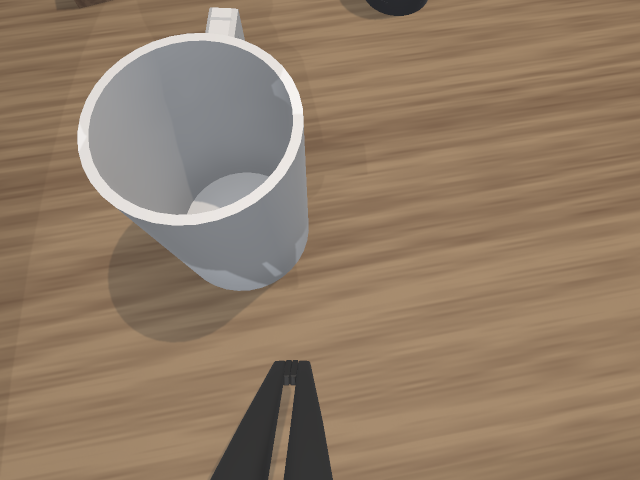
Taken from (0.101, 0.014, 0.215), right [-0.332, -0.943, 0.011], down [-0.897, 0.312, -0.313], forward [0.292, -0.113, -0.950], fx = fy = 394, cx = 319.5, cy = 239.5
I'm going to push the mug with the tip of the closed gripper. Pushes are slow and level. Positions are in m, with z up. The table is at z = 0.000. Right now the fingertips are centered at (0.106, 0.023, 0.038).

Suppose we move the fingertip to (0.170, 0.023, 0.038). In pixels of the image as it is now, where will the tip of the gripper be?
(249, 232)

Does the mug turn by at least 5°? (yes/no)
no

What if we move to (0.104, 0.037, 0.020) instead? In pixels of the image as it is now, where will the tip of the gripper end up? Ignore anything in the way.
(266, 379)

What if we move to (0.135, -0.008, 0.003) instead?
(333, 292)
